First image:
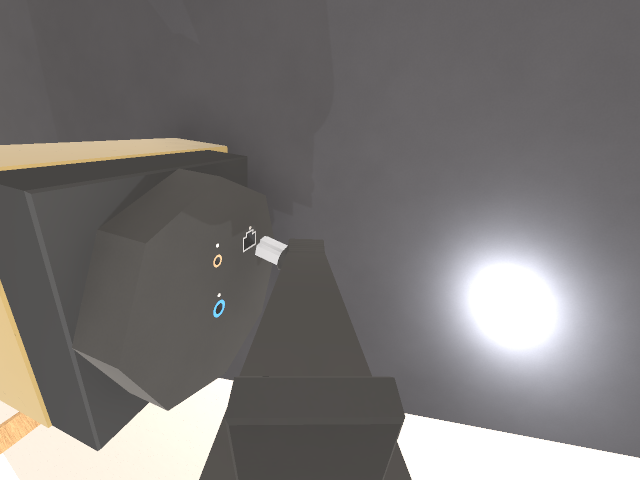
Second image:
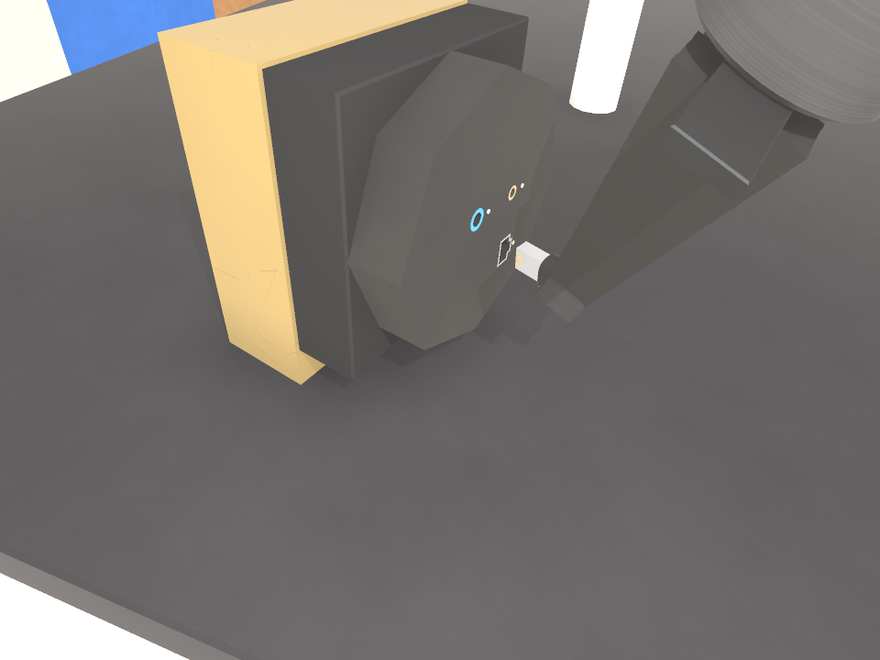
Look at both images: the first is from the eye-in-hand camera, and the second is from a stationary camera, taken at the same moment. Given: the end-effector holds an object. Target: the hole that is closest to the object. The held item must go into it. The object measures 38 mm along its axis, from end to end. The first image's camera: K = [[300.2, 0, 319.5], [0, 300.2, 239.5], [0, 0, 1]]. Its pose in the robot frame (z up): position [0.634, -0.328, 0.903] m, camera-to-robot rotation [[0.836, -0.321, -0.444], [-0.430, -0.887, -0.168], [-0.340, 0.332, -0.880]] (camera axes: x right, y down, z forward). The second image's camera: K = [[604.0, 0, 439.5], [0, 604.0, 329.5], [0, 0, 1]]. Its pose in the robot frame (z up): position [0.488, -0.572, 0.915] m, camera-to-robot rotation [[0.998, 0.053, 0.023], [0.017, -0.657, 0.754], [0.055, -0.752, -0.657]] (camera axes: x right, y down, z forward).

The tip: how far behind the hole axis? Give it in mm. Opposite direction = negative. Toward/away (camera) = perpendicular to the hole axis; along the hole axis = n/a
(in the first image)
-1.2
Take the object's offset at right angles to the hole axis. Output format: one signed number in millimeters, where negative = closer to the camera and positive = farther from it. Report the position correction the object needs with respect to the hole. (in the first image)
1.2
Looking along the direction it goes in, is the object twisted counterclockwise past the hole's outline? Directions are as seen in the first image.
Yes.
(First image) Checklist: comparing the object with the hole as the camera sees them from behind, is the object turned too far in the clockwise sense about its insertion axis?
No
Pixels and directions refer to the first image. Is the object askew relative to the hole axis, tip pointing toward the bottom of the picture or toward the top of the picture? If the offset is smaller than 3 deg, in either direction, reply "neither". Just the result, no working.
Up
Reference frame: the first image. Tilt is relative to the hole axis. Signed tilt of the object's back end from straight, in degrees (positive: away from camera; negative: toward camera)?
+6°
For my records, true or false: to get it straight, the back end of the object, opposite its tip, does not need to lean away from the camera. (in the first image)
True
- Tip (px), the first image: (261, 245)
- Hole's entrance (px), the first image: (249, 241)
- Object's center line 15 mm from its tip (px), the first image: (284, 255)
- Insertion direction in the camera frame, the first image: [-0.93, -0.22, 0.28]
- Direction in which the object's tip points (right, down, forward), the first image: [-0.90, -0.40, 0.19]
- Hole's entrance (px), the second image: (503, 250)
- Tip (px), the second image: (520, 254)
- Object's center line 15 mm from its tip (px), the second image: (546, 269)
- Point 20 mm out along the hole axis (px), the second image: (542, 266)
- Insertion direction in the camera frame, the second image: [-0.82, -0.41, 0.40]
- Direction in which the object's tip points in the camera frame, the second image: [-0.69, -0.51, 0.51]
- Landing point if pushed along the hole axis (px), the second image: (504, 248)
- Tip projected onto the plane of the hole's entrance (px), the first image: (248, 242)
